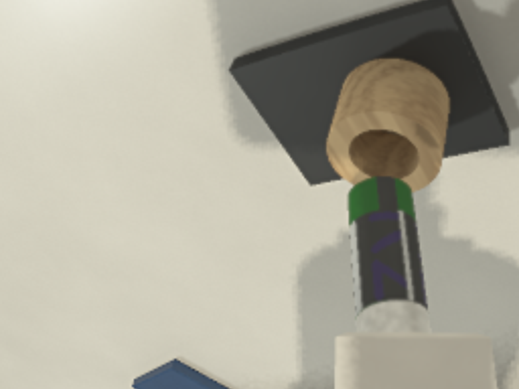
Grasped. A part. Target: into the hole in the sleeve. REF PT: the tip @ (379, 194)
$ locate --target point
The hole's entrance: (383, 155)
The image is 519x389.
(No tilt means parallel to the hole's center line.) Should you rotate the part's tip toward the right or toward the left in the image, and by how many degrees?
Toward the right, 14°

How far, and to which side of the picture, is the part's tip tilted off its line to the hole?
14° to the left

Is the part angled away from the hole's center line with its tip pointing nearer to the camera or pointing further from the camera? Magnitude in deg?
Nearer, 2°

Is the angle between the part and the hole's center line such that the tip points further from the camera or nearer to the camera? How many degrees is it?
Nearer, 2°

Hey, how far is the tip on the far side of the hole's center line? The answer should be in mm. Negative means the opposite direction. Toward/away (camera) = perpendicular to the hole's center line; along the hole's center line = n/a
-2

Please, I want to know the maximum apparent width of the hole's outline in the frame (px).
71 px

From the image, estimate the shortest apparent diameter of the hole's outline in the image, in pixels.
50 px

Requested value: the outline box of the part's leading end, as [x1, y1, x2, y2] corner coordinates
[348, 175, 410, 213]

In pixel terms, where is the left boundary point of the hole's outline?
(348, 148)

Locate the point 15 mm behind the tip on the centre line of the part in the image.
(387, 274)

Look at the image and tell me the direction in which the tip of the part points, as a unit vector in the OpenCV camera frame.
[-0.05, -0.82, 0.57]

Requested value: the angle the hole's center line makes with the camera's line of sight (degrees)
46°

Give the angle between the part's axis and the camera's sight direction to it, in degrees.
52°

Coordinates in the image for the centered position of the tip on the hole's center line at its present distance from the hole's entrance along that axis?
(373, 203)

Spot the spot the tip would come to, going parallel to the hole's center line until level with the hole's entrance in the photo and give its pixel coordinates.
(389, 146)
